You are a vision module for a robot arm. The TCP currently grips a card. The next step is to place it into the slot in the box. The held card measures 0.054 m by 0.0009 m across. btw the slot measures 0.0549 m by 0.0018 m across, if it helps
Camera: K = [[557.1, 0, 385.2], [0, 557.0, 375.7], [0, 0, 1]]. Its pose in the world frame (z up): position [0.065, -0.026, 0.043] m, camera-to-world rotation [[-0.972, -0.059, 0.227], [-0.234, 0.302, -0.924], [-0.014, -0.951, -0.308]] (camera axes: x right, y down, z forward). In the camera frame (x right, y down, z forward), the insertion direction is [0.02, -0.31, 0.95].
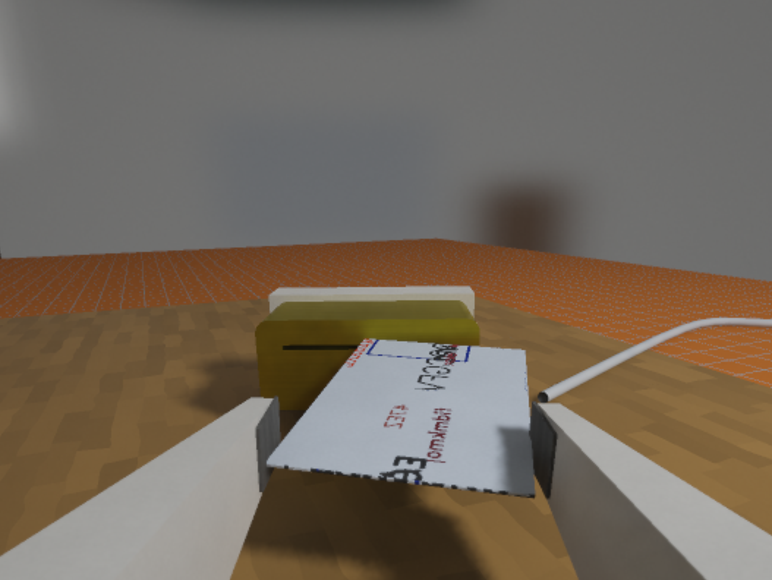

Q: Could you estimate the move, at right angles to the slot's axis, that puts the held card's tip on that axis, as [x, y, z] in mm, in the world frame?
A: [27.5, 6.0, -1.8]
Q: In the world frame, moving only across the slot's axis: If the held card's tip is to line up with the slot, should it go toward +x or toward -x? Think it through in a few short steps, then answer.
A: Move to the right ≈ -28.2 mm, along [-0.98, -0.21, -0.01]
Move toward the bottom of the picture ≈ 2.2 mm, along [0.01, 0.00, -1.00]
x: -28.2 × -0.98 + 2.2 × 0.01 = 27.7 mm
So: +x
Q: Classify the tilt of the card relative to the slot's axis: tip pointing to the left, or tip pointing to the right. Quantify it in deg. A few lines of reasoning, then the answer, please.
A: Tip at (442, 345)
50 mm back along its center line: (420, 405)
If it were straight, that would be at (457, 395)
The difference has a component of 36.5 px to the left
At about 3.95 px/mm, that's 36.5 / 3.95 = 9.2 mm
Its tail end leans asin(9.2 / 50) = 11° that way, so its tip points to the right
So: 11° right
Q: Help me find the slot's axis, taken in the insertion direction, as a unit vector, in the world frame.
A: [0.21, -0.98, 0.00]
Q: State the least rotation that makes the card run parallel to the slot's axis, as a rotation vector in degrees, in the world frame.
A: [3, 1, 11]
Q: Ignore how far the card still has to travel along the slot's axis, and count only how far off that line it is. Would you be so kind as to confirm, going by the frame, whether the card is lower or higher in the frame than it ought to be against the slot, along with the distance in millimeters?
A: Higher, 2.2 mm
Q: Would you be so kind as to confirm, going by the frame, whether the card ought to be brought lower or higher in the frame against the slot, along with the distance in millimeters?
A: Lower, 2.2 mm
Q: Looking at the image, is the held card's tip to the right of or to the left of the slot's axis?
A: Right
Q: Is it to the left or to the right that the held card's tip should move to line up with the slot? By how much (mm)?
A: 28.2 mm left
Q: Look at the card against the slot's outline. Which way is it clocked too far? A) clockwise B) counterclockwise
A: A
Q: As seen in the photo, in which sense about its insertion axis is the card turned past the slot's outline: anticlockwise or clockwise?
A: clockwise
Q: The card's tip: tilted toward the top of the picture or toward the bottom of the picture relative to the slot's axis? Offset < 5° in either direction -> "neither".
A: neither
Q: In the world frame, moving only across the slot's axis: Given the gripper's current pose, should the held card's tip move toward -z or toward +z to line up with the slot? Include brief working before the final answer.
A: Move to the right ≈ -28.2 mm, along [-0.98, -0.21, -0.01]
Move toward the bottom of the picture ≈ 2.2 mm, along [0.01, 0.00, -1.00]
z: -28.2 × -0.01 + 2.2 × -1.0 = -1.9 mm
So: -z
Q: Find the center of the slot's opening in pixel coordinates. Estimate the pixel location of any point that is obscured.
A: (360, 347)
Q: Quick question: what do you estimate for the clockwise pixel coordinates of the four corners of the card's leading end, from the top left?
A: (368, 338), (520, 349), (520, 352), (368, 341)
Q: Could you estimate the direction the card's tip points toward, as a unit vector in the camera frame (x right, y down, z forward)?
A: [0.21, -0.36, 0.91]
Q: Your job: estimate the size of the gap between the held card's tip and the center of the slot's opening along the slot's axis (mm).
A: 5.1
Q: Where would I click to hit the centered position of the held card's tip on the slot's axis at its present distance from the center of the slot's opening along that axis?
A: (359, 351)
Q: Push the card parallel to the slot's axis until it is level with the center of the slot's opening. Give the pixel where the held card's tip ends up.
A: (441, 341)
